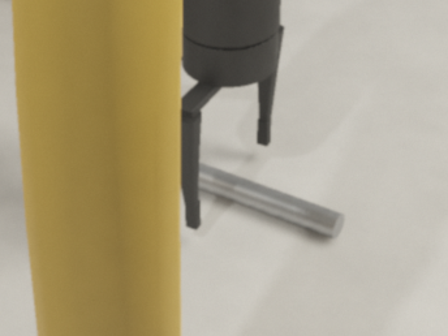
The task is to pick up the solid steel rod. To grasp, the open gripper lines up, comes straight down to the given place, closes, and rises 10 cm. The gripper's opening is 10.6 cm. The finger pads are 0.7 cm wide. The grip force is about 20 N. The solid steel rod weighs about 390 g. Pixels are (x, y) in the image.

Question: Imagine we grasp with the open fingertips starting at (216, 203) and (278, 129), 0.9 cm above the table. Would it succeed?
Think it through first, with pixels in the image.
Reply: Way in: clear.
The fingers overlap it by 1.0 cm from their tips.
Width at the pads: 2.0 cm
Once gripped, the pads press on it about 5° from head-on.
Weight: about 390 g
Center of mass: (240, 190), 0.9 cm horizontally from the middle of where it's gripped
The pads can hold that.
Answer: Yes
